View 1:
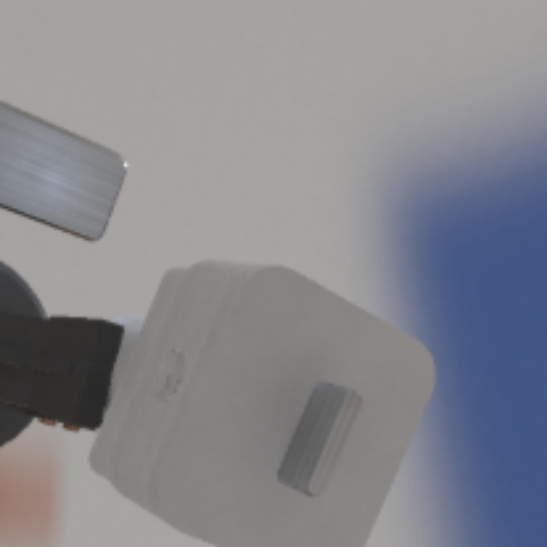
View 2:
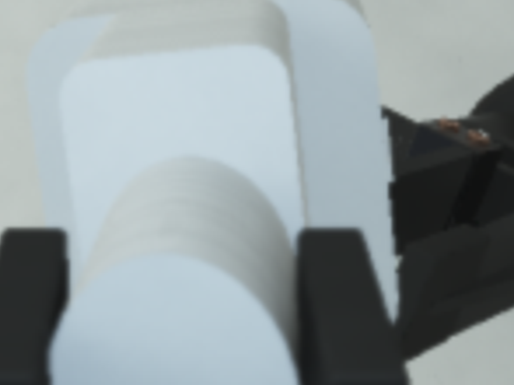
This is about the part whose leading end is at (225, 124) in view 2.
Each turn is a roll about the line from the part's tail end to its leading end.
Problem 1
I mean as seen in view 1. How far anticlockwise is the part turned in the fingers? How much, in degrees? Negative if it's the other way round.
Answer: -7
